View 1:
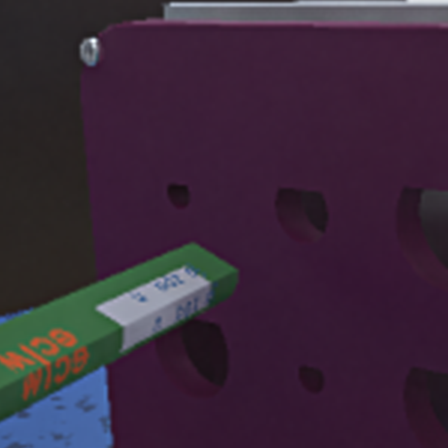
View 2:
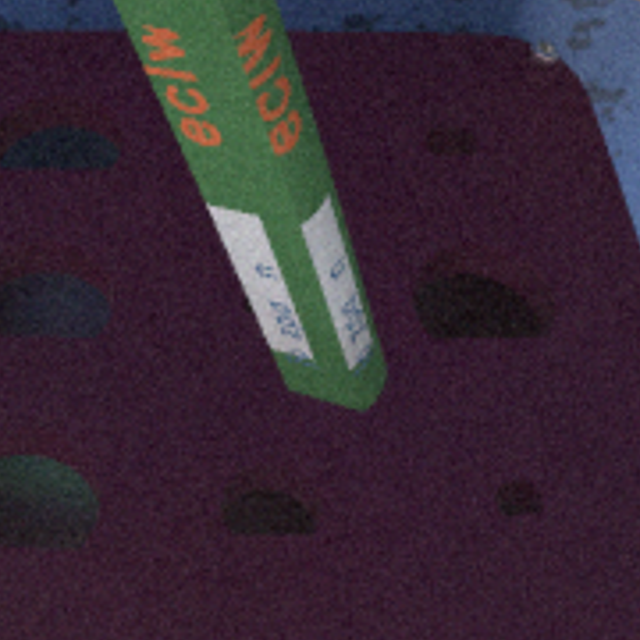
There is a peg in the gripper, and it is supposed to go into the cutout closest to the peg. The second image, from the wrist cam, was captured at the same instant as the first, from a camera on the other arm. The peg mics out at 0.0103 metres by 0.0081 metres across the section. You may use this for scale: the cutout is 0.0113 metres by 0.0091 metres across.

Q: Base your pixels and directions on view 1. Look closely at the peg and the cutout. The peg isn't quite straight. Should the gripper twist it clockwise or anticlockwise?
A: anticlockwise
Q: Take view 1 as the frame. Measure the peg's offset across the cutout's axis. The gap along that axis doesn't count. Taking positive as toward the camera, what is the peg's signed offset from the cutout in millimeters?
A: -8 mm
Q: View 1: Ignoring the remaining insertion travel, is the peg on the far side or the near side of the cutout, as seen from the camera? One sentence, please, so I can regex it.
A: It is on the far side.
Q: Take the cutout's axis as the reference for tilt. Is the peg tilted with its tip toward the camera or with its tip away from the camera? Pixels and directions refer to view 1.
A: It's tilted 17° with its tip away from the camera.
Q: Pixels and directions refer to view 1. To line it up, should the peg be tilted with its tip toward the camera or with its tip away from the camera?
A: Tilt it 17° with its tip toward the camera.
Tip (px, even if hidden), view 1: [209, 271]
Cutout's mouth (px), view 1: [301, 210]
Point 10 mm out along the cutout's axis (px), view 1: [259, 223]
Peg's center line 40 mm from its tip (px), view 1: [55, 345]
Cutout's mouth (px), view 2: [271, 506]
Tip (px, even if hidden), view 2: [337, 379]
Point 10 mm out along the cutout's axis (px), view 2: [279, 464]
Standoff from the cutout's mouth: 1.6 cm
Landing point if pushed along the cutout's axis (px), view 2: [319, 453]
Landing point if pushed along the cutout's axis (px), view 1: [277, 246]
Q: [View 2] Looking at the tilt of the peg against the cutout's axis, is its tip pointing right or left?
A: Right
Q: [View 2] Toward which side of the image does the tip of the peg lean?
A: Right
